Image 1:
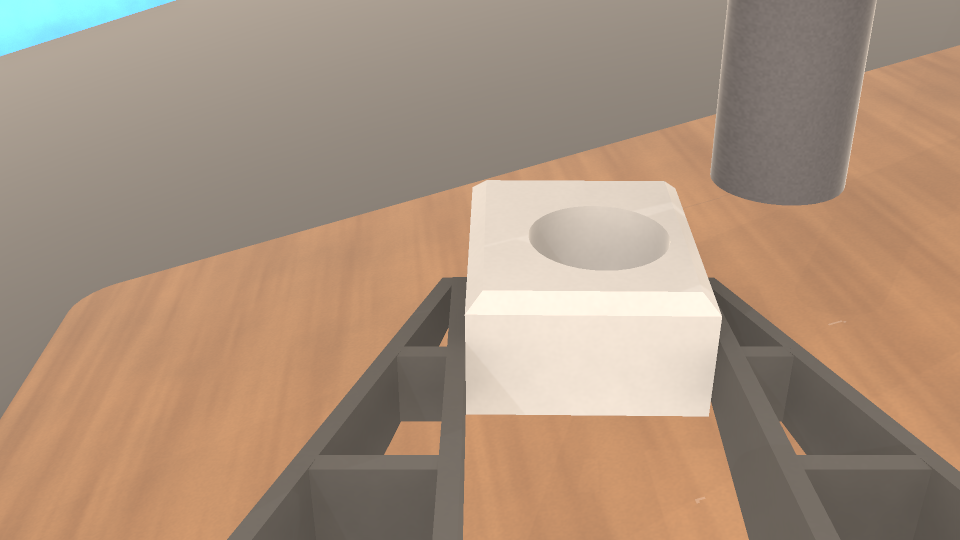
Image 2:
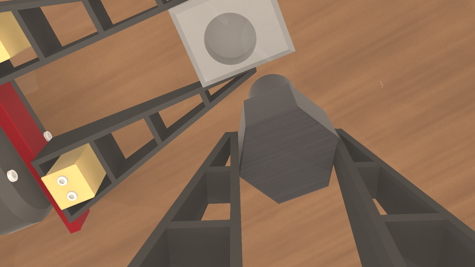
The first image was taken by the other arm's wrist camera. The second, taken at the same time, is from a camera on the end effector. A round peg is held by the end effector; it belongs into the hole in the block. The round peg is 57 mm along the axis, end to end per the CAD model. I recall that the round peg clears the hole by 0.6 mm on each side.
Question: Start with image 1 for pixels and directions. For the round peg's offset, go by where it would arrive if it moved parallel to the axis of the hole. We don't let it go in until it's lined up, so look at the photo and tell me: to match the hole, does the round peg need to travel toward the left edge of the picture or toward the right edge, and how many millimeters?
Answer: Toward the left edge, 24.3 mm

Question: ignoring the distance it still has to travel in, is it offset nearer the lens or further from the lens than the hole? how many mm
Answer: further from the lens, 12.4 mm

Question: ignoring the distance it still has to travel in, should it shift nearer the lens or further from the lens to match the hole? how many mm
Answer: nearer the lens, 12.4 mm
